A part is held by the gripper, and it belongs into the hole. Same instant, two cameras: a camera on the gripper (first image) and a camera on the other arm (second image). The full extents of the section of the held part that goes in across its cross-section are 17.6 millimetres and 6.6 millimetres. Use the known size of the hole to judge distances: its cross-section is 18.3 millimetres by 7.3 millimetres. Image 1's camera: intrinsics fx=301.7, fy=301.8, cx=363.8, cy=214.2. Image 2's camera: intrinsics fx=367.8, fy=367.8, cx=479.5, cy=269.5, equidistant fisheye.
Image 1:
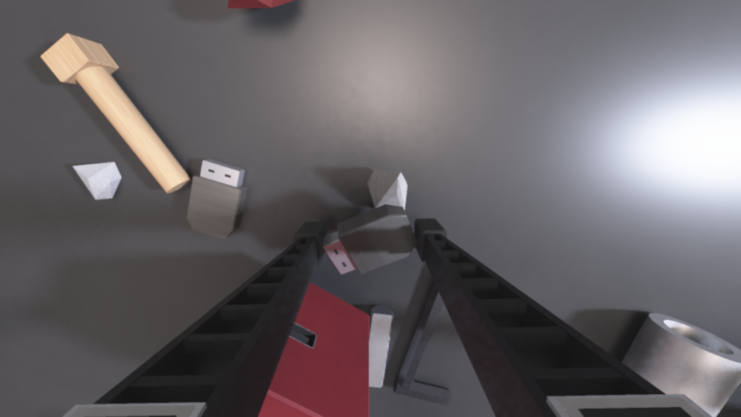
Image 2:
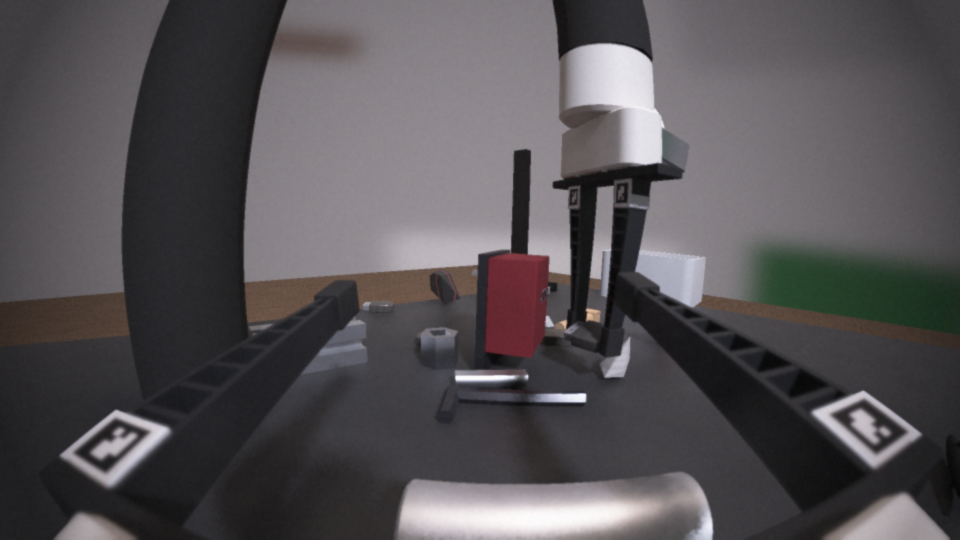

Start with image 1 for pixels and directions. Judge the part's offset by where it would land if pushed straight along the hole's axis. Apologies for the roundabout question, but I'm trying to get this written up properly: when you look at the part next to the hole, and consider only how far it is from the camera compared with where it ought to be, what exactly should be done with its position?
Move it closer to the camera
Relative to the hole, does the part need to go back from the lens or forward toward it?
Forward toward the lens, 23.7 mm.
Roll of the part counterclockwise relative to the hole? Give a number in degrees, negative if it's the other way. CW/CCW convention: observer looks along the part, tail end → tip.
19
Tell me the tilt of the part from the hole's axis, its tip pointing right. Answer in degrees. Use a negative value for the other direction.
-35
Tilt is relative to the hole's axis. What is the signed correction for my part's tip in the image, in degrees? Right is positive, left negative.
35°
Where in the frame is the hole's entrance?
[292, 329]
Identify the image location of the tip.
[331, 256]
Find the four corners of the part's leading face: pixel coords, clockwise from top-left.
[322, 236], [340, 264], [341, 275], [322, 246]
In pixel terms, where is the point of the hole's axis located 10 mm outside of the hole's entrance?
[306, 309]
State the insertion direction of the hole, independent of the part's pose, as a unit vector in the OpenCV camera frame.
[-0.53, 0.82, 0.23]
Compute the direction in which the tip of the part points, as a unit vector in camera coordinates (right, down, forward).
[-0.92, 0.37, 0.14]
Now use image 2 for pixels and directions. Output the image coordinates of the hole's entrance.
[544, 295]
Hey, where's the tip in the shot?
[571, 330]
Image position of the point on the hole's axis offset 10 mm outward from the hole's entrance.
[557, 296]
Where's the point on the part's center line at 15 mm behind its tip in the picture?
[587, 334]
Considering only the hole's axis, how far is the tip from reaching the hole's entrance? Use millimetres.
22.1 mm
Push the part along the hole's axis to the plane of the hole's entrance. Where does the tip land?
[541, 327]
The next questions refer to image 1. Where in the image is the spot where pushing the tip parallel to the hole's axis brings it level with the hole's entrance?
[306, 295]
